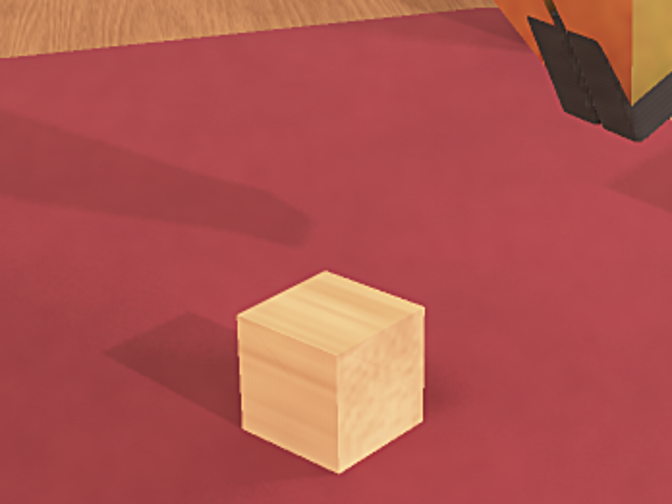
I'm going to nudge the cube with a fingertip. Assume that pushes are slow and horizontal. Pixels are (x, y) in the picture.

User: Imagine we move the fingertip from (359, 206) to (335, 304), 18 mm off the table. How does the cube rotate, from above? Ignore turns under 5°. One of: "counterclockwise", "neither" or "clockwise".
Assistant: counterclockwise
